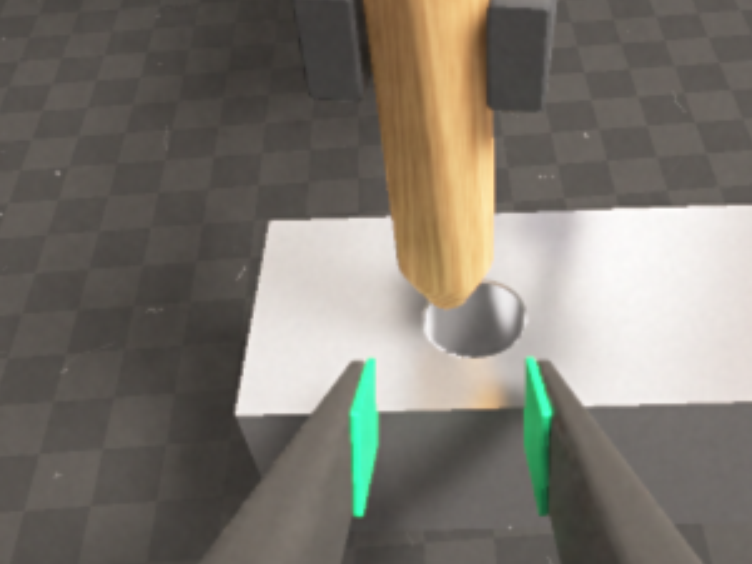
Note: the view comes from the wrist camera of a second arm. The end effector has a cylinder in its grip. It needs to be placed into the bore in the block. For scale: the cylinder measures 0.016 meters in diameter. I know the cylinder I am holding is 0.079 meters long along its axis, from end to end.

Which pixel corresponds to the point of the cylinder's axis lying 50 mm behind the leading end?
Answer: (430, 37)

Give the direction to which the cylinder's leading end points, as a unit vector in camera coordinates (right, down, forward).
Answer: [0.04, 0.62, 0.78]

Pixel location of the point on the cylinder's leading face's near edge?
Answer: (448, 309)

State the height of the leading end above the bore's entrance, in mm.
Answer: 7.0 mm

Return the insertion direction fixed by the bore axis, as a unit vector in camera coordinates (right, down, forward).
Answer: [0.04, 0.62, 0.78]

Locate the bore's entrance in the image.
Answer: (474, 316)

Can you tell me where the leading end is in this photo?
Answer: (447, 294)

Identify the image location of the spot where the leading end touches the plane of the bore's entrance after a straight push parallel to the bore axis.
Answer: (449, 320)

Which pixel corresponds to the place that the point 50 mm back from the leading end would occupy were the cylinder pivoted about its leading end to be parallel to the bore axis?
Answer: (430, 37)

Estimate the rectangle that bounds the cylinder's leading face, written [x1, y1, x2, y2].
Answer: [428, 280, 466, 309]
